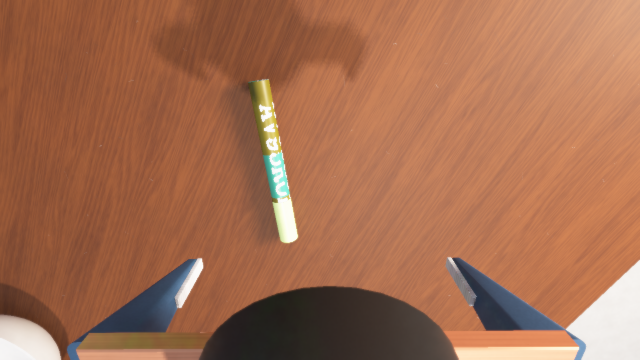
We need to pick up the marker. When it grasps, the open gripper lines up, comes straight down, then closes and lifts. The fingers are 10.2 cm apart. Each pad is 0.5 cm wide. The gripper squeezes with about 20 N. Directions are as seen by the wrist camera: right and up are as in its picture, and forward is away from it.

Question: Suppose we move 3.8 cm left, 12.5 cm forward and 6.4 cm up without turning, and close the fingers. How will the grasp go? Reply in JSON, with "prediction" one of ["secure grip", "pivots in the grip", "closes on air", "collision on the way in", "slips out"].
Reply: {"prediction": "secure grip"}

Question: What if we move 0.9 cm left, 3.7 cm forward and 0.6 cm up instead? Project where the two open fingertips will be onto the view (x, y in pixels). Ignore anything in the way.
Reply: (212, 234) and (402, 233)
